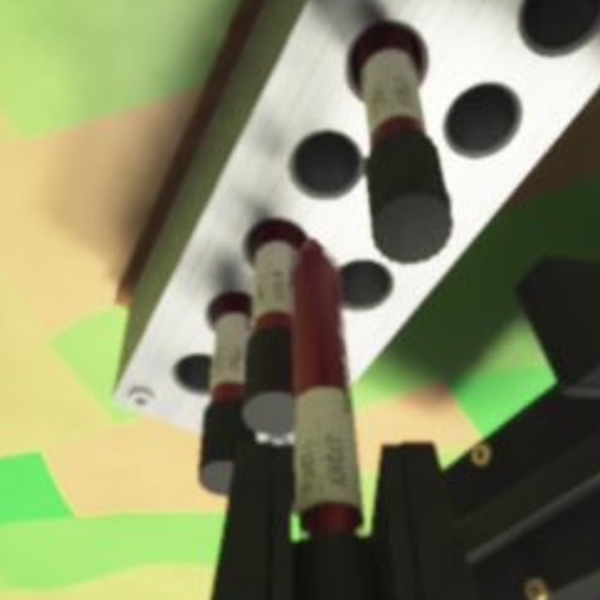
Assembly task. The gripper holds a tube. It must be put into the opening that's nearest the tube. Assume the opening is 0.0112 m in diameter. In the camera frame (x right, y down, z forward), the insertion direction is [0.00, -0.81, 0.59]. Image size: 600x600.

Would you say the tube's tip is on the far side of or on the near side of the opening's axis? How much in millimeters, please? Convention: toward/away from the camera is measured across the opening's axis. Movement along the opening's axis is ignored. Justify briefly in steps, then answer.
Leading end at [312, 242], opening at [326, 166]
Gap along the axis ≈ 14.1 mm
Pushed straight in, it lands at [311, 192]
Its miss has a component of 24.6 px to the far side
Scale that way ≈ 5.45 px/mm
Offset = 24.6 / 5.45 = 4.5 mm
Answer: Far side, 4.5 mm
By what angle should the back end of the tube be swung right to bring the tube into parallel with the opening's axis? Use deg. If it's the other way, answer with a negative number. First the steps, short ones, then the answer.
Leading end at [312, 242]
50 mm back along its center line: [329, 488]
If it were straight, that would be at [319, 488]
The difference has a component of 9.5 px right
At about 8.1 px/mm, that's 9.5 / 8.1 = 1.2 mm
Its back end leans asin(1.2 / 50) = 1° that way, so its leading end points left
Answer: -1
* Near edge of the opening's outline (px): [325, 134]
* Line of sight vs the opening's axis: 31°
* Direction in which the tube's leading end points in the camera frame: [-0.02, -0.81, 0.59]
